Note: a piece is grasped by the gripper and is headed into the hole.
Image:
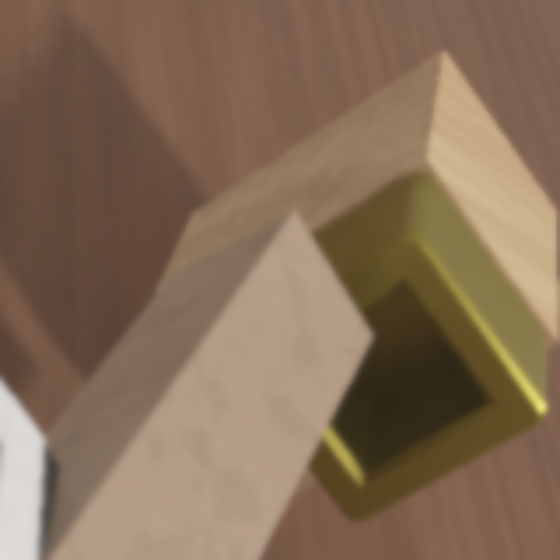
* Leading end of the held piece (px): (272, 304)
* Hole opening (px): (383, 385)
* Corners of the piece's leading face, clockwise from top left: (173, 273), (294, 210), (372, 336), (251, 393)
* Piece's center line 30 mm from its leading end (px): (134, 517)
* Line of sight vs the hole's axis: 26°
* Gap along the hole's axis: 5 mm
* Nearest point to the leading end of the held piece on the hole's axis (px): (378, 415)
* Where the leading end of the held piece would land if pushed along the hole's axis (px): (281, 277)
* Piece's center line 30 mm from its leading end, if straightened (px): (204, 520)
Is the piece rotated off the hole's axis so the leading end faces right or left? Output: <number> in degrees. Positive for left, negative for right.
-7
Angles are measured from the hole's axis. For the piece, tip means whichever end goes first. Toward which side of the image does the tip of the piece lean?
Right
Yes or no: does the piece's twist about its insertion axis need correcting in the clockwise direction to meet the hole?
No
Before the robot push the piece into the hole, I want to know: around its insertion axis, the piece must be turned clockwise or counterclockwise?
Counterclockwise
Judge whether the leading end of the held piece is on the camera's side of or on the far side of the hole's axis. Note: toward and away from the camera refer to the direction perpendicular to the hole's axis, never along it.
Camera's side
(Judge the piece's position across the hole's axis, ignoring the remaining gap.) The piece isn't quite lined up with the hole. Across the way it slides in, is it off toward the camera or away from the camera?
toward
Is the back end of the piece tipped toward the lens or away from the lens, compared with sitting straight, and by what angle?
Away from the lens, 2°
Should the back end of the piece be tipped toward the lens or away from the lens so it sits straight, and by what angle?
Toward the lens, 2°
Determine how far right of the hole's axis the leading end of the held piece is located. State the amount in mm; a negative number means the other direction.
-9
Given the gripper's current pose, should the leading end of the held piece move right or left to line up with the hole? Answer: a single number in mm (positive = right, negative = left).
9
